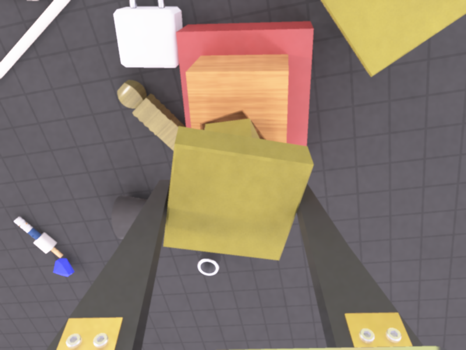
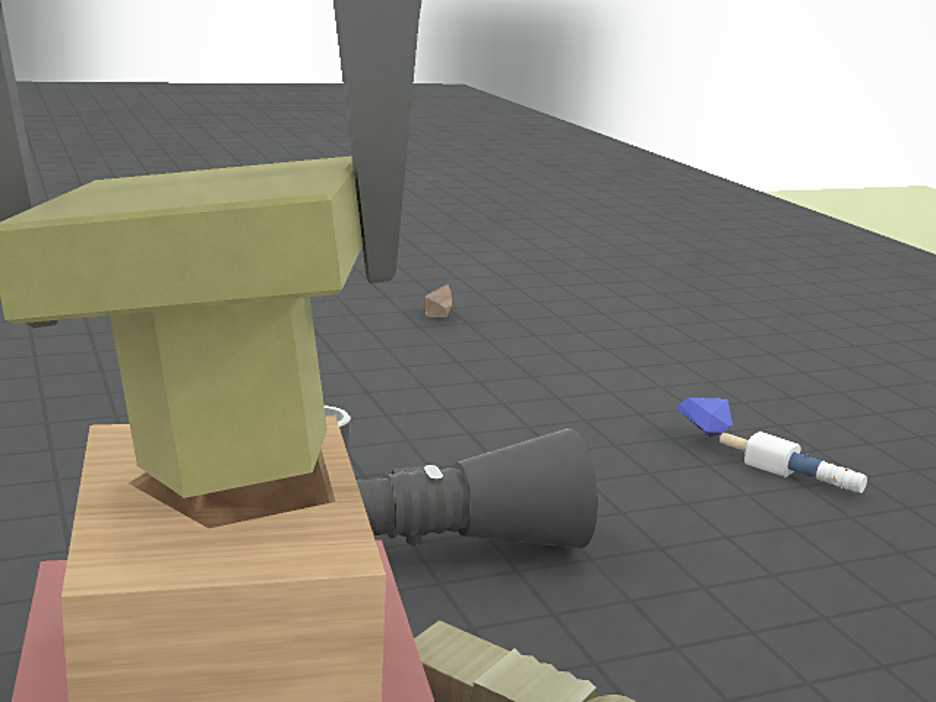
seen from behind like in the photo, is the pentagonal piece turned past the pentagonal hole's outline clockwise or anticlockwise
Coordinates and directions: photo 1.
clockwise
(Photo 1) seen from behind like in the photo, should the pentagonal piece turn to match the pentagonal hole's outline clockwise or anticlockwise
anticlockwise
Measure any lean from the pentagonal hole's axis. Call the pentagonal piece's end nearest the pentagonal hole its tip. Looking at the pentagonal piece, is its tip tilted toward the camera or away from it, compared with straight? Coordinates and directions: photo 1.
toward
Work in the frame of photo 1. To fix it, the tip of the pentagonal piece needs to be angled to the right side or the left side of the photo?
It needs to be angled to the right side.
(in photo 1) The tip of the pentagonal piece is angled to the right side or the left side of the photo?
It is angled to the left side.
